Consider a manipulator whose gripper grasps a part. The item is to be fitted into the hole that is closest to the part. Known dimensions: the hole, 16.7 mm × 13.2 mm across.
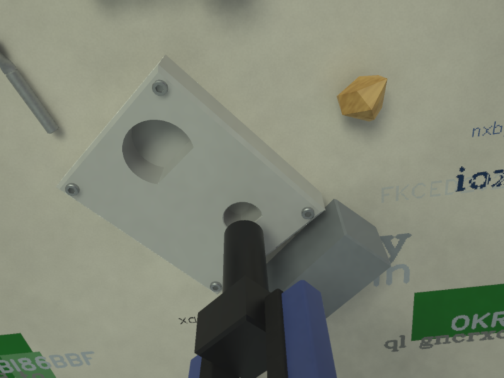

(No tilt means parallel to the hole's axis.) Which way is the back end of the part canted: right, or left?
It's canted right.
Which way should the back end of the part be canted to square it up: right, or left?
It should be canted left.
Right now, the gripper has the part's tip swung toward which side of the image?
Left
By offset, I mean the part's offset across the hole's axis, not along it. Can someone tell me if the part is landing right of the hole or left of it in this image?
It's landing right of it.
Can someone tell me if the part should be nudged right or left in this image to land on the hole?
It should be nudged left.
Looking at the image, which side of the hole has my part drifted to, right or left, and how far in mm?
Right, 0.8 mm
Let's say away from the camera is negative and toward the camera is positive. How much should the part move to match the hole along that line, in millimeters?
+1.8 mm
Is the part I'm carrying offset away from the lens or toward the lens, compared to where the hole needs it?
It's offset away from the lens.
